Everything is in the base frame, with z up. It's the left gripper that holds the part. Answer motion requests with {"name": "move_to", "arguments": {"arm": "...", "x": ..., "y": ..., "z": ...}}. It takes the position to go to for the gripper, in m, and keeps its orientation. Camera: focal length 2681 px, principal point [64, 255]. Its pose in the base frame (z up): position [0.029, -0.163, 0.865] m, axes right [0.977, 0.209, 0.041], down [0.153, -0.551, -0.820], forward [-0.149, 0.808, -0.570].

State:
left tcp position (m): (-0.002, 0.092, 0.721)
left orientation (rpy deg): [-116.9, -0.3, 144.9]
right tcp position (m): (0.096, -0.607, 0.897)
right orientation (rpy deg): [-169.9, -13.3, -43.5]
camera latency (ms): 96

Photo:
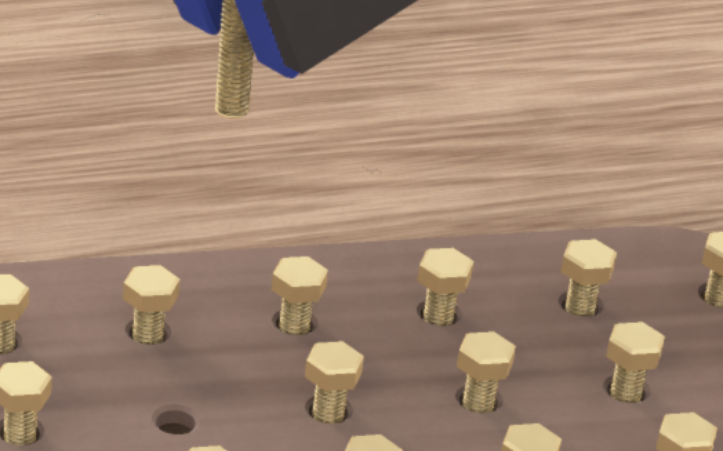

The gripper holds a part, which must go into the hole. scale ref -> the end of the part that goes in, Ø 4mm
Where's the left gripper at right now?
(-0.002, 0.092, 0.721)

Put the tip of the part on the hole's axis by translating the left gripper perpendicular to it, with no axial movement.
{"name": "move_to", "arguments": {"arm": "left", "x": -0.005, "y": 0.090, "z": 0.721}}
